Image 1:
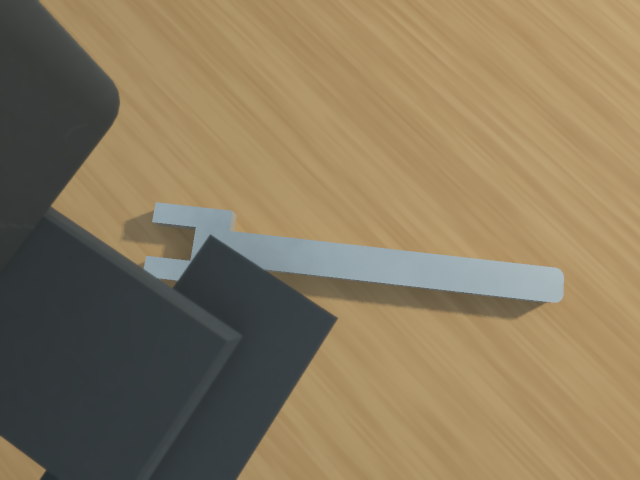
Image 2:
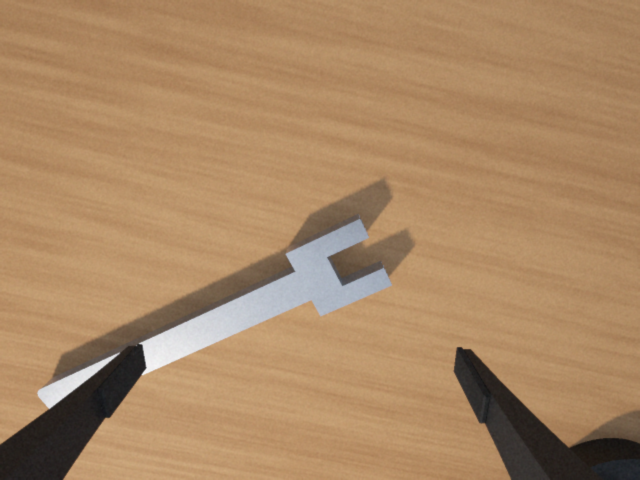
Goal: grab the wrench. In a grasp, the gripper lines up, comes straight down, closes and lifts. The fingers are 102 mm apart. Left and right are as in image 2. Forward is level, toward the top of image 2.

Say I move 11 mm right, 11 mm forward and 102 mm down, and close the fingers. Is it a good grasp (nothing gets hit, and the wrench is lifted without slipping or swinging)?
No.

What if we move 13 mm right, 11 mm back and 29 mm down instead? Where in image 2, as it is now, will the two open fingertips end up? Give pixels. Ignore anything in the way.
[213, 337] and [460, 339]

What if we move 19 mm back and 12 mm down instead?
[167, 379] and [438, 382]

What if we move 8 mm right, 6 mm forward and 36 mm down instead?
[202, 291] and [446, 293]
